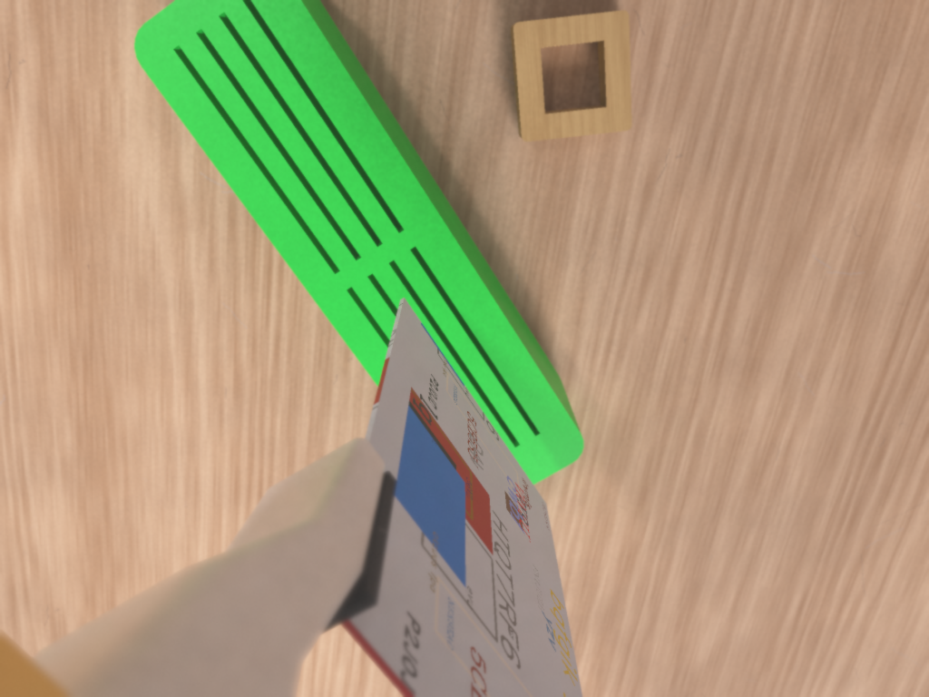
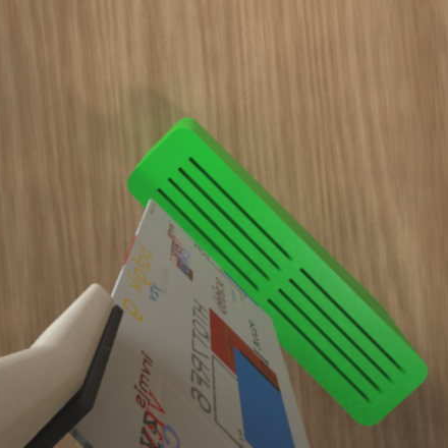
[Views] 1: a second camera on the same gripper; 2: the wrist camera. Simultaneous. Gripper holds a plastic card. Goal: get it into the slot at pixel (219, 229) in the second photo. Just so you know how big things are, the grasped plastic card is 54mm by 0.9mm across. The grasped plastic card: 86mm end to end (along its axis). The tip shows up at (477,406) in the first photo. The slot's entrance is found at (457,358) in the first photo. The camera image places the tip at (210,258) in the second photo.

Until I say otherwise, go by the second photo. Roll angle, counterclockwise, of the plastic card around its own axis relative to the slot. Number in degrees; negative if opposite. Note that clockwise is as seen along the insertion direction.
0
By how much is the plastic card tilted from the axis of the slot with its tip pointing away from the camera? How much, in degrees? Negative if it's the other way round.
1
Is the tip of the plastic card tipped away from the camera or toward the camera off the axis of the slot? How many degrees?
Away, 1°
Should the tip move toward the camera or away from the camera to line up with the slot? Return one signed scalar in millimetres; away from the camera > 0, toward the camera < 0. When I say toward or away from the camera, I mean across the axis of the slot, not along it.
0.2
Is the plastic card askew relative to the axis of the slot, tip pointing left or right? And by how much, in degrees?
Left, 1°
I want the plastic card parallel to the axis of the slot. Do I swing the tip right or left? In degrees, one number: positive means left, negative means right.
-1
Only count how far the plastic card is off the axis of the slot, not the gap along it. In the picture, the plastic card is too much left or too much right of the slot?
Too much left
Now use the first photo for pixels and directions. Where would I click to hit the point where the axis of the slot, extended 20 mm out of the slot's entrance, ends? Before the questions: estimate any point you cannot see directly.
(459,393)
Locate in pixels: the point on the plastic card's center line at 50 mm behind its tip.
(483,561)
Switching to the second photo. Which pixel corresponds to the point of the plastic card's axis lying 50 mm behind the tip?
(216,368)
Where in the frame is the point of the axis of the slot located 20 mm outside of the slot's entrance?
(221,252)
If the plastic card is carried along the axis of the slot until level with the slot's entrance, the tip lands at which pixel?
(209,229)
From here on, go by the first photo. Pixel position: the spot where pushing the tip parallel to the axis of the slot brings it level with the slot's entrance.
(472,361)
